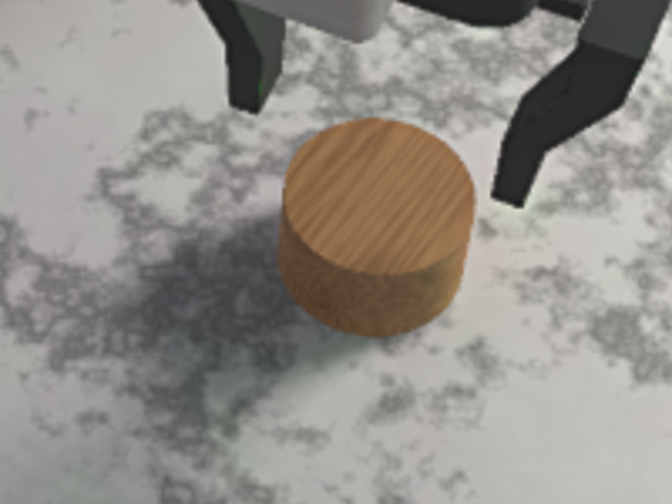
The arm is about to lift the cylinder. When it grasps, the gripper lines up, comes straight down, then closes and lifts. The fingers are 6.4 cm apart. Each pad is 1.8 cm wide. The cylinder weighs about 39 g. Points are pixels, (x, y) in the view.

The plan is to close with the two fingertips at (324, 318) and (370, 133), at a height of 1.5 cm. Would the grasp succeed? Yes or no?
Yes
